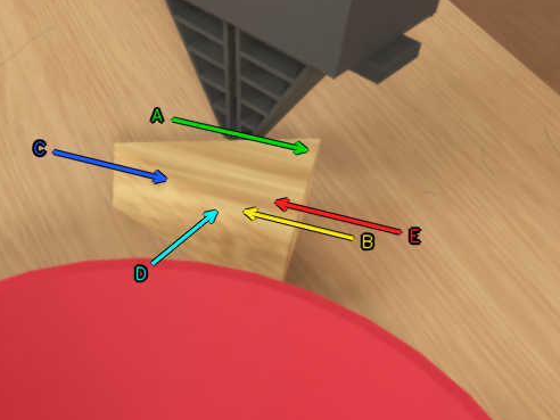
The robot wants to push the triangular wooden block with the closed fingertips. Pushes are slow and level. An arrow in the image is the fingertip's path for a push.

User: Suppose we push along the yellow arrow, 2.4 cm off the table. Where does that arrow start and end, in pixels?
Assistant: From [351, 238] to [245, 211]

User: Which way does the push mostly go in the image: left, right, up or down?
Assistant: left

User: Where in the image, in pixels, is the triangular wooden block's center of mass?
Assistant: [235, 205]

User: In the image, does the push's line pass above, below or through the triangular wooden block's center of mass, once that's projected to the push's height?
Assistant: Below it

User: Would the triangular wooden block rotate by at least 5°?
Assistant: Yes.
